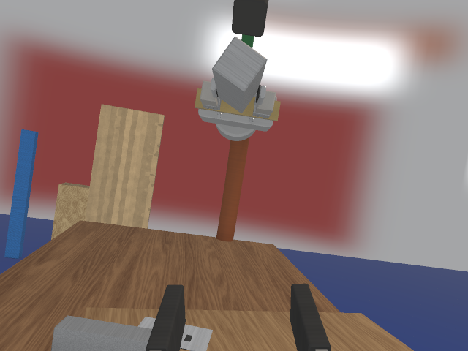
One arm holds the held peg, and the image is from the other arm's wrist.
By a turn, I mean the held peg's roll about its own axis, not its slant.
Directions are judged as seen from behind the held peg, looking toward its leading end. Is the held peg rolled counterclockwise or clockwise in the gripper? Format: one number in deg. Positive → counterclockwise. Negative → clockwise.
+26
